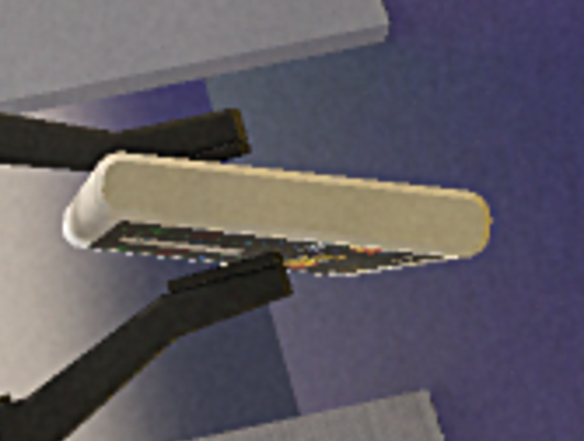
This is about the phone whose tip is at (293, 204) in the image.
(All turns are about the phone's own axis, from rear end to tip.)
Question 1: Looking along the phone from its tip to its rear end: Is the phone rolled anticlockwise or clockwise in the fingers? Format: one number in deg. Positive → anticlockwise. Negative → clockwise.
-22
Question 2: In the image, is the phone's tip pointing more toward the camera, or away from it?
Toward
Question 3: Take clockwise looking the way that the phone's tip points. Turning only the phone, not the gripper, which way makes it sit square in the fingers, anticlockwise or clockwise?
Clockwise
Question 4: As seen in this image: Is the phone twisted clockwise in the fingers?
Yes
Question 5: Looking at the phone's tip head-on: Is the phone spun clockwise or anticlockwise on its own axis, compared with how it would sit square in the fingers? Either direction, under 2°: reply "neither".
Clockwise
